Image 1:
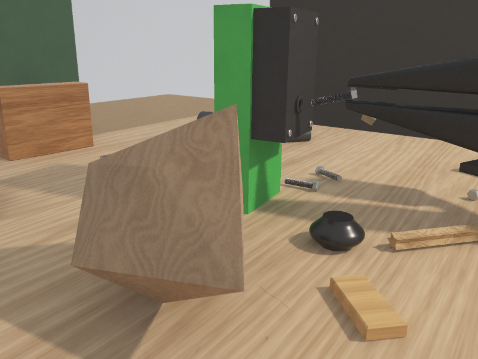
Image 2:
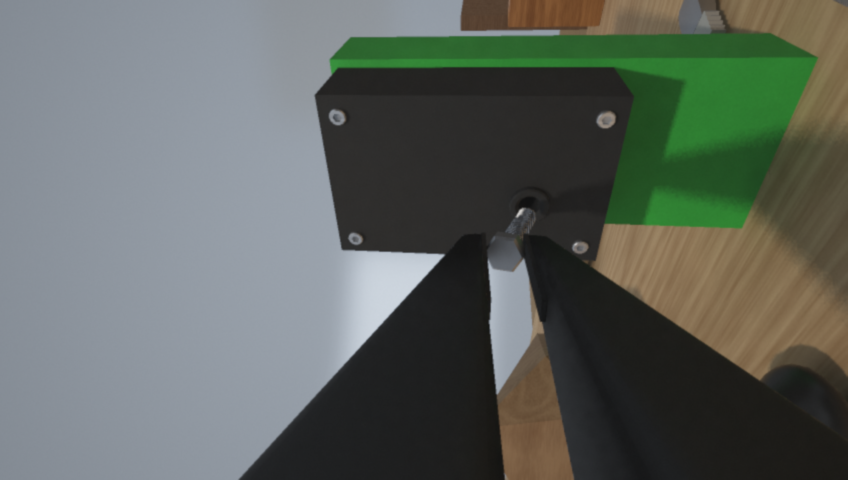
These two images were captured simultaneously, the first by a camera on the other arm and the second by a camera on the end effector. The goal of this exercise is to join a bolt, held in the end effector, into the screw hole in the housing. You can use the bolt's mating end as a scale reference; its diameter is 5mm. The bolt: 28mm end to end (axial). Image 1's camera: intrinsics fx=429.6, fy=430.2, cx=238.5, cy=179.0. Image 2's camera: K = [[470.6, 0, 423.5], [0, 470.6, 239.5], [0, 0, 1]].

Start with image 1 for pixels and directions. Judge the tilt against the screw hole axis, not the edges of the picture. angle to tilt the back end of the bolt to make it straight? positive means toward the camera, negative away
+13°

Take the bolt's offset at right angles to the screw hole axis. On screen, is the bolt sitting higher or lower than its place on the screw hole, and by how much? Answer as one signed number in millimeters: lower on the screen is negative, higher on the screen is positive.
+1.5 mm

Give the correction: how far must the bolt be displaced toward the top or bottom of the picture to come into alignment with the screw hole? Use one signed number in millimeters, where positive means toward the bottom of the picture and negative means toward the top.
+1.5 mm

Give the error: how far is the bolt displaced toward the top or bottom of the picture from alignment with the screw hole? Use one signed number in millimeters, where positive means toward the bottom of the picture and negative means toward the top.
-1.5 mm

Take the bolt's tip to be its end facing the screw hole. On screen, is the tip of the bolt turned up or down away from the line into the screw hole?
down

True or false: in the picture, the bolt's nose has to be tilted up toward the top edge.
True

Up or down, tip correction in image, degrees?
Up 17°

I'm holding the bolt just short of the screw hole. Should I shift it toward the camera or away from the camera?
I should shift it toward the camera.

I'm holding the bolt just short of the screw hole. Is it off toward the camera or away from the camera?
It's off away from the camera.

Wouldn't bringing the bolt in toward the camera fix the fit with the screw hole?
Yes
